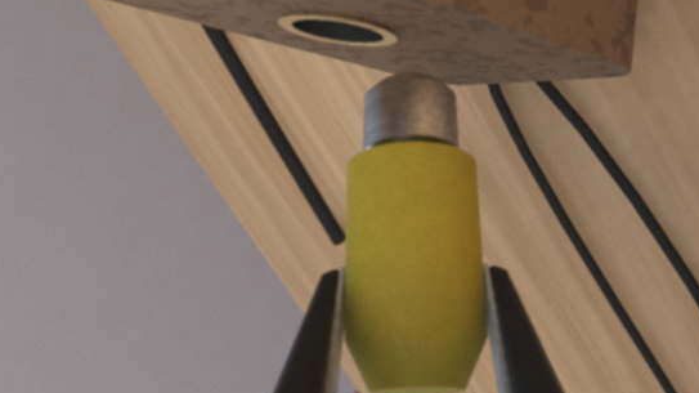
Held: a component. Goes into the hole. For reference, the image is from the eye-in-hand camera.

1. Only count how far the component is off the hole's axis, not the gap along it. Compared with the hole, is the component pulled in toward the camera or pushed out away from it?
Pulled in
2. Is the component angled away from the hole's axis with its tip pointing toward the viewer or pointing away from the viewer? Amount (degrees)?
away, 20°
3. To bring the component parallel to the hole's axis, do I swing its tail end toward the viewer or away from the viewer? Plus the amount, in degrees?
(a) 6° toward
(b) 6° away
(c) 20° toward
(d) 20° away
d
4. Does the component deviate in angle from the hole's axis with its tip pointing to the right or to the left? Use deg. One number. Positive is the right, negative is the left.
-7
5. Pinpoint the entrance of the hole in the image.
x=338, y=31
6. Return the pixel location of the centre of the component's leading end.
x=409, y=87
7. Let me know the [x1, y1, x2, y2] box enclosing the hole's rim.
[292, 19, 384, 42]
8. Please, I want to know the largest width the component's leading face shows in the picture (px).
64 px
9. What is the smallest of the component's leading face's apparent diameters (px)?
30 px
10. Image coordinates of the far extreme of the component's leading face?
x=407, y=102
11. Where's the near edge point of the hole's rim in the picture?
x=336, y=21
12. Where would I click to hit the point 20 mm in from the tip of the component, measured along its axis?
x=412, y=204
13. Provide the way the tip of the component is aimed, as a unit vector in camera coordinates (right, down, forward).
[-0.02, -0.90, 0.44]
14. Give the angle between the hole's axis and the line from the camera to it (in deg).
78°
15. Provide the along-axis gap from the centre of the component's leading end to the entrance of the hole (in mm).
8.1 mm
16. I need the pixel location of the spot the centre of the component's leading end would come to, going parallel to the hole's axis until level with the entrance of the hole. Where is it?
x=415, y=39
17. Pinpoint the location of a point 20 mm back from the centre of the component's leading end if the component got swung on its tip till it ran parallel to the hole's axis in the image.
x=393, y=210
